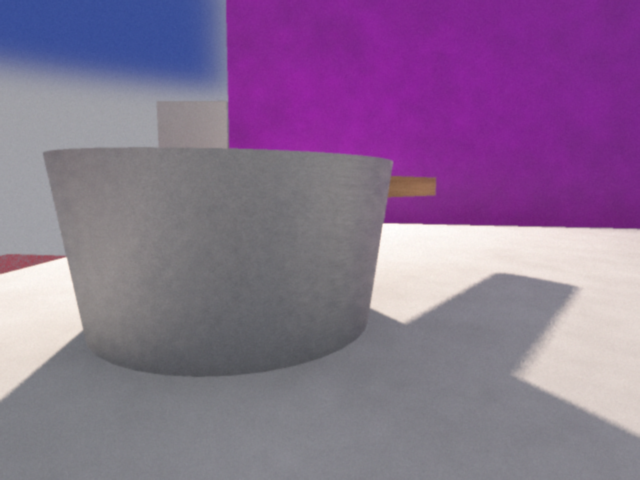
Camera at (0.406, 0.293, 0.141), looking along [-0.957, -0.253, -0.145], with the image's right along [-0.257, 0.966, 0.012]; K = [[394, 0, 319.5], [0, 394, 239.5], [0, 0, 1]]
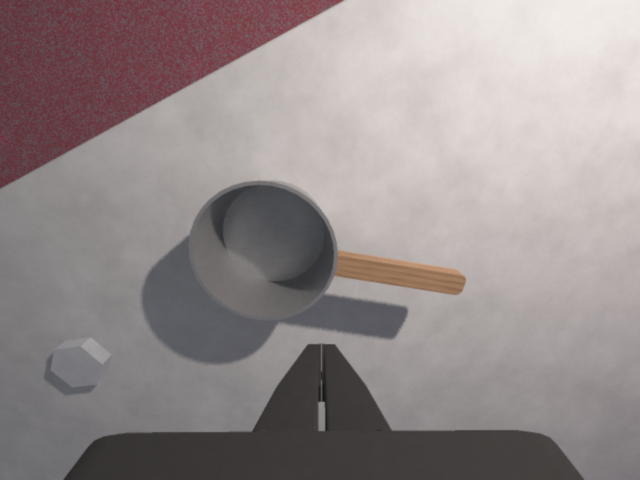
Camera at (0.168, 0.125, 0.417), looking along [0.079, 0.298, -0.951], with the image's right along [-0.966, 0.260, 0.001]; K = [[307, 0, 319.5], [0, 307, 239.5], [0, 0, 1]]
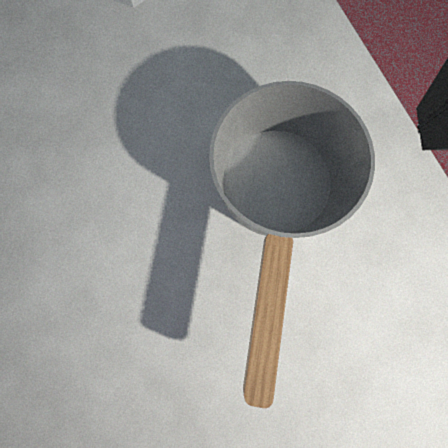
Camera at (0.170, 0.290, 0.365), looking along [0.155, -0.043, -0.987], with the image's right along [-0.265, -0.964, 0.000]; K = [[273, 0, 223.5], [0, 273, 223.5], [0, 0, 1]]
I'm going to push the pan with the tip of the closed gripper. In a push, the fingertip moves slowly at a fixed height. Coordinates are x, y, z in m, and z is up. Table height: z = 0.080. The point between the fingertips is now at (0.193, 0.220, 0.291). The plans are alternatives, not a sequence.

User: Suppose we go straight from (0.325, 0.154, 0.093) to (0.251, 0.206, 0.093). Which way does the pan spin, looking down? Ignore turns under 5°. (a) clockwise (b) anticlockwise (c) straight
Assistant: c

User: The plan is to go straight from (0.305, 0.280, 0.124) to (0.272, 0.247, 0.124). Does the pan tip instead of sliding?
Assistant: No
